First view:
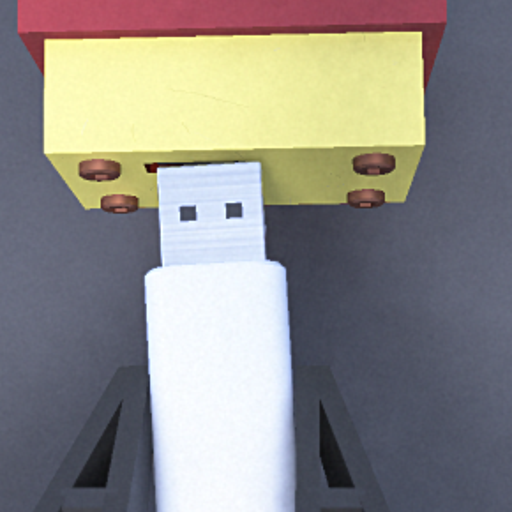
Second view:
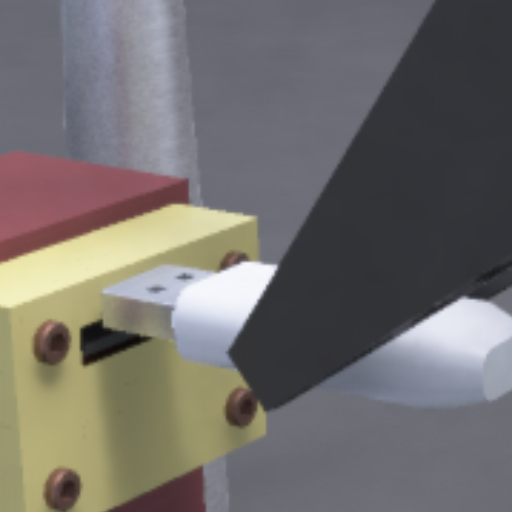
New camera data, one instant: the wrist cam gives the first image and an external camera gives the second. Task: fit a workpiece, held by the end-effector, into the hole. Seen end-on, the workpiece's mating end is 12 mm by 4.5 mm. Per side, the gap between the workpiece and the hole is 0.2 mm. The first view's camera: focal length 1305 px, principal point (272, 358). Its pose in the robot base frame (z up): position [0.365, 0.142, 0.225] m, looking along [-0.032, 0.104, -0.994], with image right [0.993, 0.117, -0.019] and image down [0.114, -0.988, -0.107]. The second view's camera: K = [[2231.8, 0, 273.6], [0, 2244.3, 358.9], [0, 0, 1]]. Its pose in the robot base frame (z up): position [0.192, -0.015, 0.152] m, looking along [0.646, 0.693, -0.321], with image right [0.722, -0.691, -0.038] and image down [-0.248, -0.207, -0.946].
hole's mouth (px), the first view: (196, 167)
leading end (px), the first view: (209, 168)
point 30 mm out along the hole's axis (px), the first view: (199, 416)
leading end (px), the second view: (133, 294)
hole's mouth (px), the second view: (116, 333)
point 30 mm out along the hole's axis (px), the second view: (320, 379)
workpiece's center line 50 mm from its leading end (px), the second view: (504, 363)
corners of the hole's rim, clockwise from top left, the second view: (79, 327), (150, 300), (152, 339), (81, 367)
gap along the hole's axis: 1.3 mm
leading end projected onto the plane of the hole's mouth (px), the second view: (125, 293)
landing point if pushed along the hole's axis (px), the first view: (209, 157)
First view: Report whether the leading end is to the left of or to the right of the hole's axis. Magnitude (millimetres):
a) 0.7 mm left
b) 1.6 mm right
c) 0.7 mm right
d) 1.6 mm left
b
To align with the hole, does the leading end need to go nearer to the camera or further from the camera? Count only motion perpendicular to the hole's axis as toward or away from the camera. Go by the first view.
further
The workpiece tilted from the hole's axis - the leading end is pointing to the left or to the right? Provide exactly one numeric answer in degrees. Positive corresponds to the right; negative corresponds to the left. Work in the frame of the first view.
-2
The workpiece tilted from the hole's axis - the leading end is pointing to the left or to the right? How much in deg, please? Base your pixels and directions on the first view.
left, 2°
